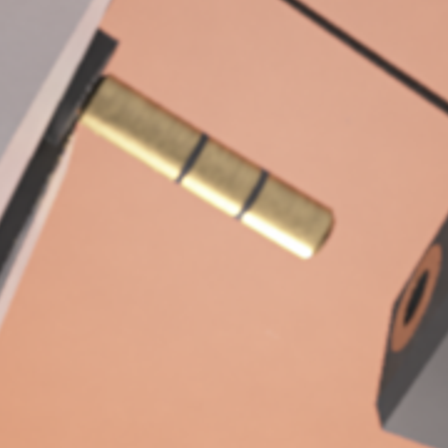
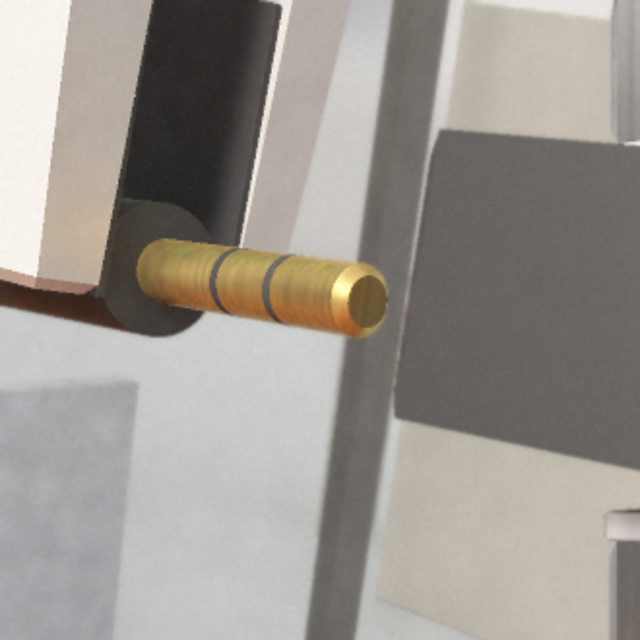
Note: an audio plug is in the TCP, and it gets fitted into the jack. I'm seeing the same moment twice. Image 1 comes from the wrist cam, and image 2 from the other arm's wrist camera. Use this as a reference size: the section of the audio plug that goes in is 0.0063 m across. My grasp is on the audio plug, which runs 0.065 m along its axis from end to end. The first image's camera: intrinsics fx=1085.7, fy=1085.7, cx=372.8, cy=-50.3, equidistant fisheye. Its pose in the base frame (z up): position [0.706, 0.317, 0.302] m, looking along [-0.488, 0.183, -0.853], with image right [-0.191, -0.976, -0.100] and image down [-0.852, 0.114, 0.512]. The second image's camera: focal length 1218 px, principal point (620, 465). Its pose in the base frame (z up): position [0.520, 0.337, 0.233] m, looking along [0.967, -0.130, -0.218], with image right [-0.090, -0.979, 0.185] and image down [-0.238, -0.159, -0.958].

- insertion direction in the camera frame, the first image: [0.91, 0.41, 0.05]
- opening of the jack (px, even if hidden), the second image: (476, 300)

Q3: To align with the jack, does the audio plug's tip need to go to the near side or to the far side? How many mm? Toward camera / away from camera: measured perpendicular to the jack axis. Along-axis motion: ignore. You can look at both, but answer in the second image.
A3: 2 mm to the near side

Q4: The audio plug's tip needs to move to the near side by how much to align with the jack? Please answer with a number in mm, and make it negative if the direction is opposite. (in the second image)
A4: 2
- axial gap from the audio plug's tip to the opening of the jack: 12 mm
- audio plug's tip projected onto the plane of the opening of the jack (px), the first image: (424, 278)
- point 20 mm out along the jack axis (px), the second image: (282, 270)
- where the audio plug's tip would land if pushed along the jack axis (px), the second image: (486, 321)
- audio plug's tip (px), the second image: (367, 301)
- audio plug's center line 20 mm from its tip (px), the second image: (222, 280)

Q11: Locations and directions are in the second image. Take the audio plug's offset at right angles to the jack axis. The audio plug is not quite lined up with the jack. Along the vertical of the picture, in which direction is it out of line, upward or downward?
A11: Downward

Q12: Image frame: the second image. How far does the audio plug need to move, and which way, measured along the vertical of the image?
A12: 2 mm toward the top
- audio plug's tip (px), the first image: (324, 237)

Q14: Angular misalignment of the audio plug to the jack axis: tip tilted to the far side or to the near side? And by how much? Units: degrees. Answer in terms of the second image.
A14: 9° to the near side

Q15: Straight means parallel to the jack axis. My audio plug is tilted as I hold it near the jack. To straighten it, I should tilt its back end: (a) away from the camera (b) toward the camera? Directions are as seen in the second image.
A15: b
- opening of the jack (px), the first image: (416, 298)
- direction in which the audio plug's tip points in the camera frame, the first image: [0.84, 0.54, 0.11]
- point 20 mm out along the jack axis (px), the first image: (248, 229)
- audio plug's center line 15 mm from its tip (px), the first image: (206, 167)
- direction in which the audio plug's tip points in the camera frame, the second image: [0.80, 0.18, -0.57]

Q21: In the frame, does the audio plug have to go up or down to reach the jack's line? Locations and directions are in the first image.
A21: It has to go down in the frame.

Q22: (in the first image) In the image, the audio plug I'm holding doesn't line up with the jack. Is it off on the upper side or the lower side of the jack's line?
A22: upper
